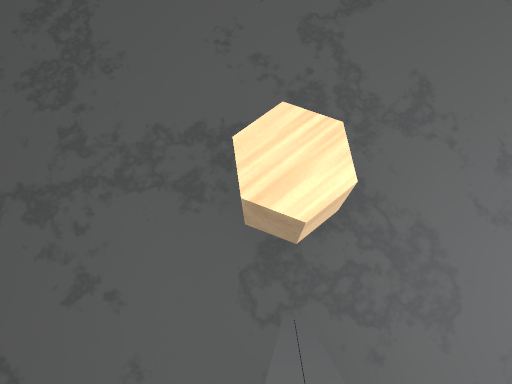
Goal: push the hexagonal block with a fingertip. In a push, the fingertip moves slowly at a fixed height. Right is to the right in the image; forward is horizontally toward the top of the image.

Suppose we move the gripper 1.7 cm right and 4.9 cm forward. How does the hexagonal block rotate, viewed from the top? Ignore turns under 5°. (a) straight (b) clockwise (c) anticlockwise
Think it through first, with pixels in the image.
The push goes from (293, 330) to (339, 177).
In the image, it goes mostly up.
The center of mass is at (289, 177).
The push's line passes right of the center of mass.
Pushing up, right of the center of mass, turns it counterclockwise.
Answer: c
